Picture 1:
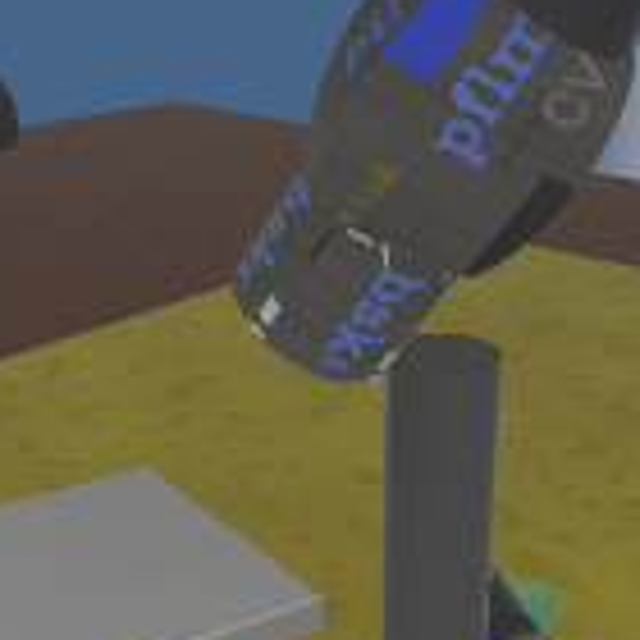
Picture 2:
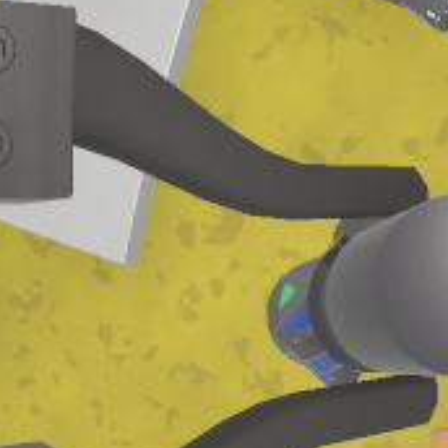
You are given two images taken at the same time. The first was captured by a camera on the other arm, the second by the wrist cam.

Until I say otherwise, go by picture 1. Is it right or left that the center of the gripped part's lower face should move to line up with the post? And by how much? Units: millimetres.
Right, 14 mm

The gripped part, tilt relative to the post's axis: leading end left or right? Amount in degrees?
Left, 30°

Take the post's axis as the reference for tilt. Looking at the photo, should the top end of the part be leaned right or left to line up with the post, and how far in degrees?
Left, 30°

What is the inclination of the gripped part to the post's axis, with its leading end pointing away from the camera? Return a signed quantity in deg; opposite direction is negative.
18

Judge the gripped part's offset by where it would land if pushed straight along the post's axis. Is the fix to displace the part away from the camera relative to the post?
Yes

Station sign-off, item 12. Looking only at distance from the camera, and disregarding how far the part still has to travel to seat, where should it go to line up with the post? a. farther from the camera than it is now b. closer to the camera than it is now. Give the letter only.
a
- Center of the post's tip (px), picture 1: [444, 351]
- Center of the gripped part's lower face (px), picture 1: [313, 318]
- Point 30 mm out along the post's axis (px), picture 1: [455, 65]
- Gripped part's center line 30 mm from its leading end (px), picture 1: [475, 88]
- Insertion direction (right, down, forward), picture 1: [-0.04, 0.92, 0.38]
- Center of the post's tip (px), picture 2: [364, 243]
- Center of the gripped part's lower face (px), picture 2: [316, 315]
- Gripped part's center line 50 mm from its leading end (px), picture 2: [391, 299]
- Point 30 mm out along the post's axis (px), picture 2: [298, 243]
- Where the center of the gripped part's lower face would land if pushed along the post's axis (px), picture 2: [326, 313]
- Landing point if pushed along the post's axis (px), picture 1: [313, 365]
